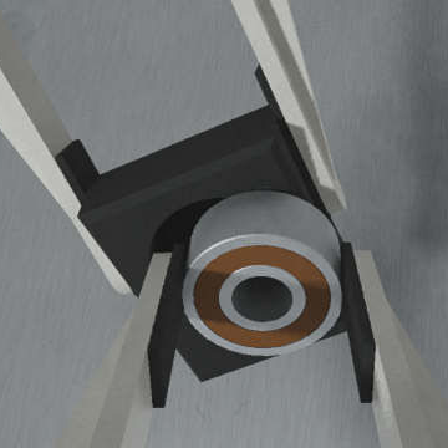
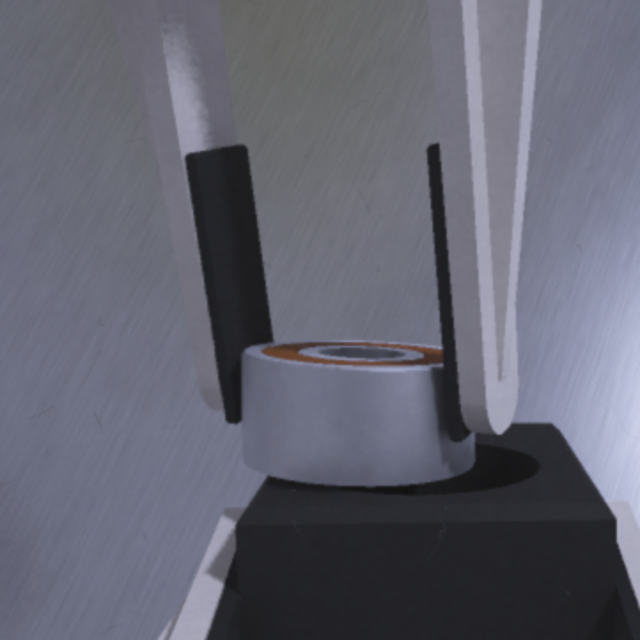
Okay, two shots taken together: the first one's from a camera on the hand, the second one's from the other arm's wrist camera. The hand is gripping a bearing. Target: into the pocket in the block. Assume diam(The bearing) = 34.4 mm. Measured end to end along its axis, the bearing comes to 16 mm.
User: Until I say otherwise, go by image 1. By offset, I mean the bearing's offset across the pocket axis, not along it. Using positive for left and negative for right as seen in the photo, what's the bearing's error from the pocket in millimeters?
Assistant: -9 mm
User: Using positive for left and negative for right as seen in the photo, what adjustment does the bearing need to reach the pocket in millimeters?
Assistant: +9 mm
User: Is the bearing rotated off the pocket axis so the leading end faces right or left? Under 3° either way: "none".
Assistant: none
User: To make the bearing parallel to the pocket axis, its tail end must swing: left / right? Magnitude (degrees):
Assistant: 2.3° right
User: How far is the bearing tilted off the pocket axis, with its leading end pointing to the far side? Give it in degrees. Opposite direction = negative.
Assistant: -1.3
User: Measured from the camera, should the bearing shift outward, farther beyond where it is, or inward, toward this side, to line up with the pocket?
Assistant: Outward
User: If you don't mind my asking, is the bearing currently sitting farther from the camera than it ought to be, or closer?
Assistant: closer
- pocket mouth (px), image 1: [225, 260]
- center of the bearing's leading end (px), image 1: [265, 252]
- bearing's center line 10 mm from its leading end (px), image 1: [263, 281]
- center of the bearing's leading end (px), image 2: [359, 458]
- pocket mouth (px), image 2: [423, 465]
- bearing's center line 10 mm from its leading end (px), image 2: [361, 392]
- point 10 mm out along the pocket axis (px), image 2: [422, 399]
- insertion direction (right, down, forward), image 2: [0.00, 0.98, 0.19]
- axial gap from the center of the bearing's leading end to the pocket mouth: 1 mm
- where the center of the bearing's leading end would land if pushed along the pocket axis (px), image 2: [359, 464]
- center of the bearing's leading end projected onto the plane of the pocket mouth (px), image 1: [265, 250]
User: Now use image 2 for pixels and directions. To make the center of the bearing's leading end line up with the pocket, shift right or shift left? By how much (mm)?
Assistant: 10 mm right
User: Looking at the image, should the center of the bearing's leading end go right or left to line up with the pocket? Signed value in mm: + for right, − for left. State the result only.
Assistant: 10
